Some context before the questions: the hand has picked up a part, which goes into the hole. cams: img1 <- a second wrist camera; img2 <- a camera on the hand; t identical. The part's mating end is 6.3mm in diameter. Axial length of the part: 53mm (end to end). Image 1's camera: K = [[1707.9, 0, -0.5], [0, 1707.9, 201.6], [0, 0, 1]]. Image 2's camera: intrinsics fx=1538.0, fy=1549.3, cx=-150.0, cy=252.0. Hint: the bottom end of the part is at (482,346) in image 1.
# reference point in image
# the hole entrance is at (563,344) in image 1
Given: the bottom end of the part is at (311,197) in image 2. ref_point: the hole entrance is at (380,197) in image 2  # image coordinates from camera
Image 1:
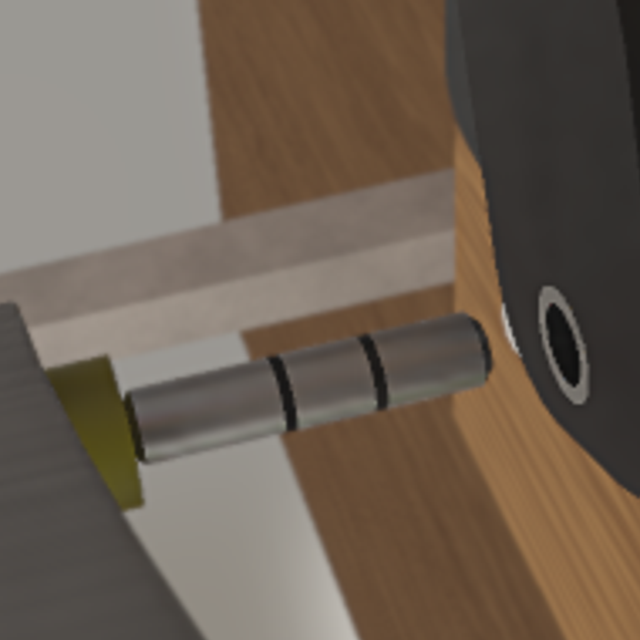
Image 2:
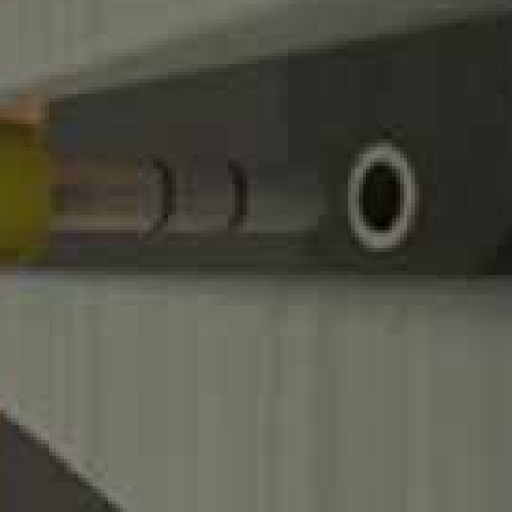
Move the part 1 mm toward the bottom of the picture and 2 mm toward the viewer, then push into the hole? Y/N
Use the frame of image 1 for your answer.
Yes. It's already straight, so go ahead.
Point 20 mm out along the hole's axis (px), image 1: (321,401)
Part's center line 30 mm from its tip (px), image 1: (125,430)
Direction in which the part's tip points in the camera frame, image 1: [0.97, -0.23, 0.01]
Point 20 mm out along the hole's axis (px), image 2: (193,194)
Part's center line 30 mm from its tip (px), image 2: (21,194)
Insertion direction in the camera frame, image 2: [0.95, 0.00, 0.31]
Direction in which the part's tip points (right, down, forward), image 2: [0.95, 0.00, 0.31]
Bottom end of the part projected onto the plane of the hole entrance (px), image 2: (362,198)
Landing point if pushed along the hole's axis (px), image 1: (549,330)
